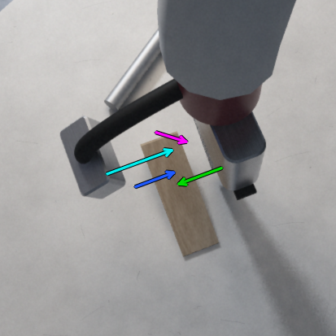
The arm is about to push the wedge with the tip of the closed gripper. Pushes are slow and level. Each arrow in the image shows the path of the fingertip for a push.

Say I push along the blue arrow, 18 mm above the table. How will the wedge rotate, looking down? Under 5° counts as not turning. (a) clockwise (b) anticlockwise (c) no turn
a
